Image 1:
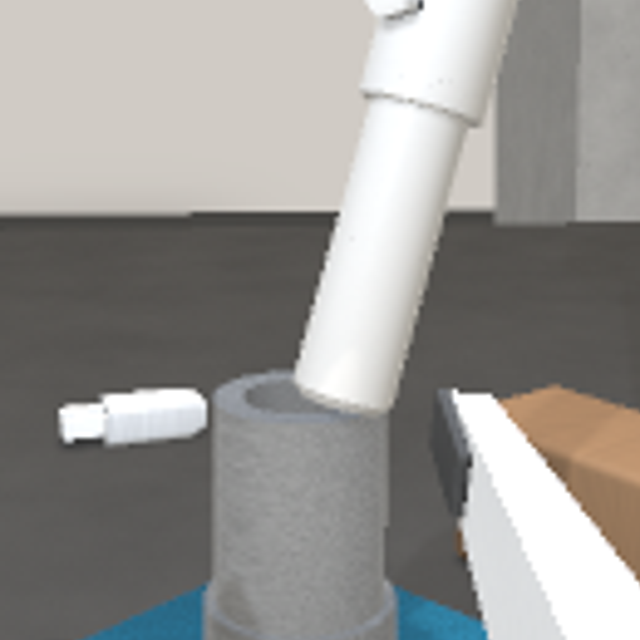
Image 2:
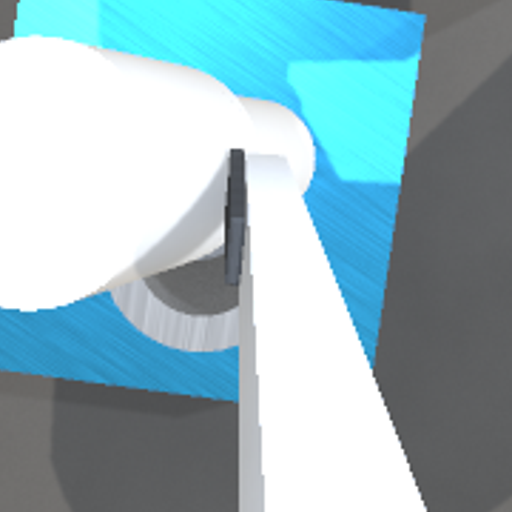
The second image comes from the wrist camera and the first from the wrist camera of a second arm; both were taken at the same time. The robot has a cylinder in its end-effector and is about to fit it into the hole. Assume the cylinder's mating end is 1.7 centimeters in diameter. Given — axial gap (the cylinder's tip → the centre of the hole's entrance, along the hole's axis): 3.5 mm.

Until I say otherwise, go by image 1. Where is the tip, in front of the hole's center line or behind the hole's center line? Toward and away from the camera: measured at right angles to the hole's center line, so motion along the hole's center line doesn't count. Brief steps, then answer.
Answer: Image 1: tip at (339, 403), hole at (299, 395)
Image 2: tip at (260, 157), hole at (203, 247)
Let g be the gap along the axis, d the offset away from image 1's camera, and s the offset to the right in image 1
s ≈ 6.9 mm
In image 1 it looks -1.2 mm out along the axis: 0.95 g + 0.3 d = -1.2
In image 2 it looks 9.9 mm across the axis (right is positive): -0.89 d - 0.45 s = 9.9
Solving: g = 3.4 mm, d = -14.6 mm
So: in front
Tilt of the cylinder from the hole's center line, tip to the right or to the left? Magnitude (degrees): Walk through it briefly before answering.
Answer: Tip at (339, 403)
50 mm back along its center line: (418, 115)
If it were straight, that would be at (340, 104)
The difference has a component of 80.8 px to the right
At about 6.04 px/mm, that's 80.8 / 6.04 = 13.4 mm
Its back end leans asin(13.4 / 50) = 16° that way, so its tip points to the left
So: 16° left
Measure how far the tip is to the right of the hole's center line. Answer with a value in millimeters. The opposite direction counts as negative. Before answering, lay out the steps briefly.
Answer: Tip at (339, 403), hole at (299, 395)
Gap along the axis ≈ 3.5 mm
Pushed straight in, it lands at (339, 423)
Its miss has a component of 39.9 px to the right
Scale that way ≈ 5.77 px/mm
Offset = 39.9 / 5.77 = 6.9 mm
So: 6.9
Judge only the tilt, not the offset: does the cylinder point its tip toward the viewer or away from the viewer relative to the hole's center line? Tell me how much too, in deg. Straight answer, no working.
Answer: 9° toward
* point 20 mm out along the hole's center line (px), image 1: (299, 286)
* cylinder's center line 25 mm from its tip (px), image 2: (220, 160)
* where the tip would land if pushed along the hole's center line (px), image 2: (259, 154)
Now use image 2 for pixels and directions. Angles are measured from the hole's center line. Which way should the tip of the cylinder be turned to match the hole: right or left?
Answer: Left
